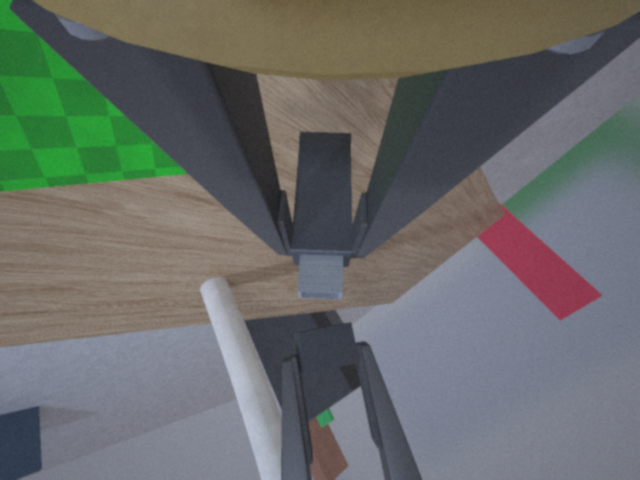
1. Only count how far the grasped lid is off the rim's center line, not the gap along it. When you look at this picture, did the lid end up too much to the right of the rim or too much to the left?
right

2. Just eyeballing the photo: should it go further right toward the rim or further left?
It should go further left.

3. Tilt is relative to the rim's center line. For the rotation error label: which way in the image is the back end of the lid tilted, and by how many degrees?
Right, 12°

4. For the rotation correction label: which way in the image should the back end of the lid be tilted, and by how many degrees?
Left, 12°

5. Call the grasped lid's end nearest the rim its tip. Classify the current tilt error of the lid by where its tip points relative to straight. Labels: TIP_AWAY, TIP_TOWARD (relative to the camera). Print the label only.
TIP_TOWARD

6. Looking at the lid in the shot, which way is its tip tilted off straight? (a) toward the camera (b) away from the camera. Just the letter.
a

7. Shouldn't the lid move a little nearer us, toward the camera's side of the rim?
Yes

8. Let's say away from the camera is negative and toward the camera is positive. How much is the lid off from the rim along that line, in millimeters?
-13 mm

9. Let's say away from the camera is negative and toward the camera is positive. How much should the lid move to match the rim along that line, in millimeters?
+13 mm
